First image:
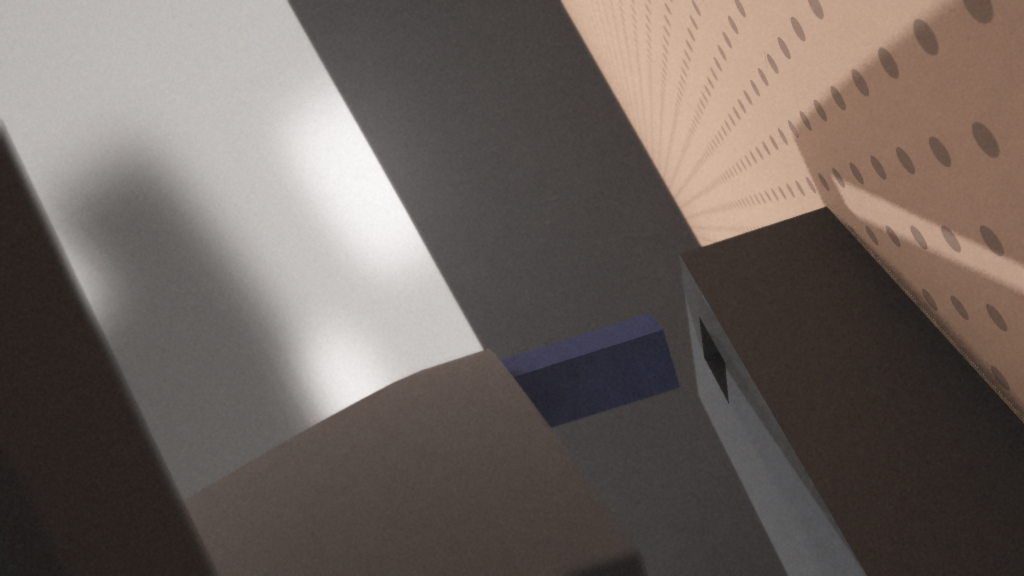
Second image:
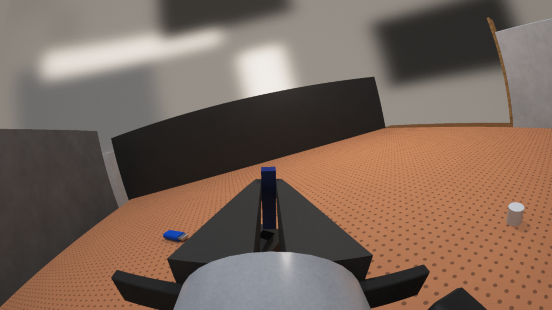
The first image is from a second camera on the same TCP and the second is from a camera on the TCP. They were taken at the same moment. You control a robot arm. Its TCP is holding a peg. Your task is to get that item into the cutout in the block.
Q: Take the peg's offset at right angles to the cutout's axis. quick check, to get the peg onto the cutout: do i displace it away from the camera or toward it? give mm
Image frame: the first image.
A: toward the camera, 2 mm
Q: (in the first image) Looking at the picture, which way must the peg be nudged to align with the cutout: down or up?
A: Down
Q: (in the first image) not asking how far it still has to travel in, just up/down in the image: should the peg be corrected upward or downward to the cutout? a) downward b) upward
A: a
